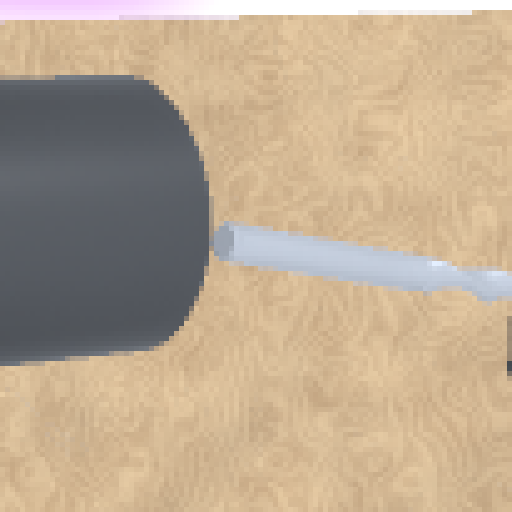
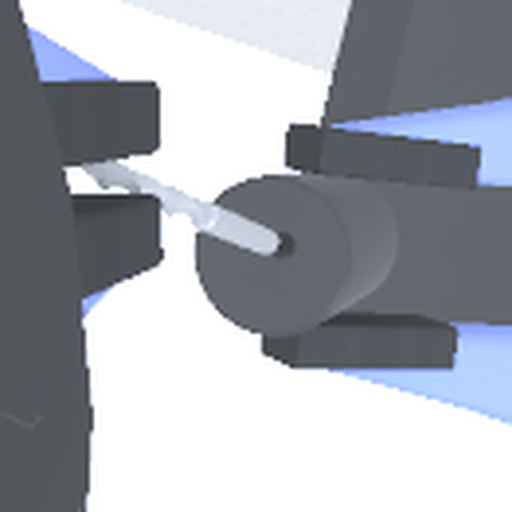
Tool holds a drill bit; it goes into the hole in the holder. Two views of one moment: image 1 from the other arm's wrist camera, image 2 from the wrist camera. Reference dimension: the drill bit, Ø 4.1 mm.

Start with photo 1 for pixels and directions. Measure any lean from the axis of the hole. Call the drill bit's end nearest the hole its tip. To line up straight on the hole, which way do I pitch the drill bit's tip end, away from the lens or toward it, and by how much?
Away from the lens, 5.7°
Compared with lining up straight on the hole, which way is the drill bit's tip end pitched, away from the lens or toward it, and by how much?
Toward the lens, 5.7°
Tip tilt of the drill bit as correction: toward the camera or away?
As correction, the tip should be tilted 5.7° away from the camera.
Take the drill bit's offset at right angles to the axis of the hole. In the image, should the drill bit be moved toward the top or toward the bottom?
Top
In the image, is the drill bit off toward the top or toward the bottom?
Bottom
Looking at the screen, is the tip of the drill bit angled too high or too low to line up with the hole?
Too high
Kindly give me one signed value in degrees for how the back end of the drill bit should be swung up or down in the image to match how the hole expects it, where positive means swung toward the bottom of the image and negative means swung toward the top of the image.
-10.5°
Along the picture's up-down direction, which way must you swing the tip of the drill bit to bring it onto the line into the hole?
Downward
